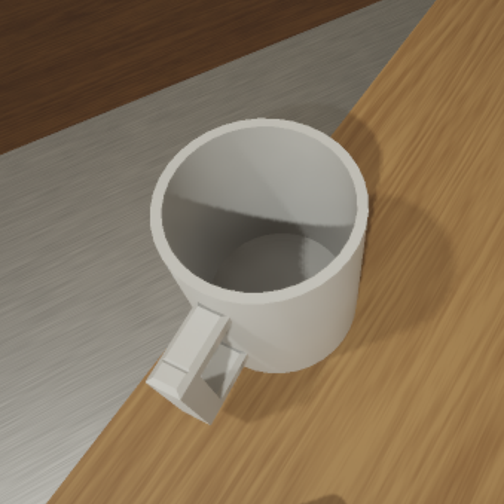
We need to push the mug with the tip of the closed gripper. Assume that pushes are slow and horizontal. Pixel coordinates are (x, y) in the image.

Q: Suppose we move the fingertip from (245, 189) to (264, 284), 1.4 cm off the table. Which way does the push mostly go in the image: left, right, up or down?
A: down

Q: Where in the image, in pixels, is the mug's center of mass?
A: (265, 277)

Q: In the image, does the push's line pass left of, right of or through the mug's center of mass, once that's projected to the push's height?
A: Through it

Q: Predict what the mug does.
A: It slides along with almost no turn.
